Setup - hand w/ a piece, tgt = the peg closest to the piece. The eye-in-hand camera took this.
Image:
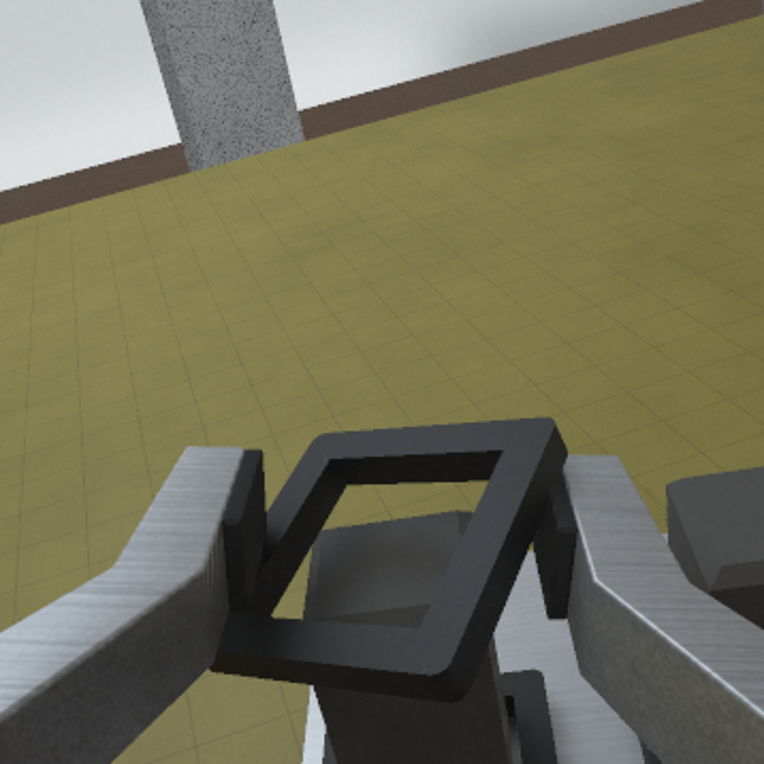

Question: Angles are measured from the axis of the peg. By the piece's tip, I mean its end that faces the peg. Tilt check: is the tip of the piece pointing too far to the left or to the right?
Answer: right
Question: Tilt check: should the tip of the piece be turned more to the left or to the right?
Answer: left
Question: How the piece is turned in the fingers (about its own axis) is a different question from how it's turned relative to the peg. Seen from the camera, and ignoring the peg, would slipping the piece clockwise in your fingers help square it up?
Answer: No
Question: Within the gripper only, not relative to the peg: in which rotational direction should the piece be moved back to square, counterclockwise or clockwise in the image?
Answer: Counterclockwise
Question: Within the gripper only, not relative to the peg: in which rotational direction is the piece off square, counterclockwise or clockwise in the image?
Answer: Clockwise
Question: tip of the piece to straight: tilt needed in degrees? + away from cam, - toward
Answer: -4°
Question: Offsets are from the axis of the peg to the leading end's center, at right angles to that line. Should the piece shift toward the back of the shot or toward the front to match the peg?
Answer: Toward the back
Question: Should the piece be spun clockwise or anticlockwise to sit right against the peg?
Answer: anticlockwise
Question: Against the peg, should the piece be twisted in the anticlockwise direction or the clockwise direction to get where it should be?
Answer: anticlockwise
